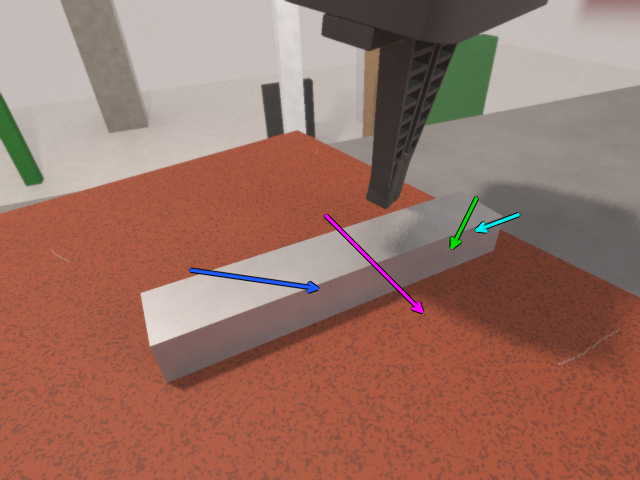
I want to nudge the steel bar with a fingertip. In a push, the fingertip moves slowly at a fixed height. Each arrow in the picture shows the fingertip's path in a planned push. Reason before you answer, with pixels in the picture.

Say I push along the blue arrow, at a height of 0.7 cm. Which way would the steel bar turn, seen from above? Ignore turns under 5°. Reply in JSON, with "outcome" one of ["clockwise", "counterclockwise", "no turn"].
Center of mass: (340, 268)
Path: (191, 270) to (316, 288)
Looking along the push, its line passes 1.1 cm right of the center of mass.
Pushing on the right turns it counterclockwise.
Answer: {"outcome": "counterclockwise"}
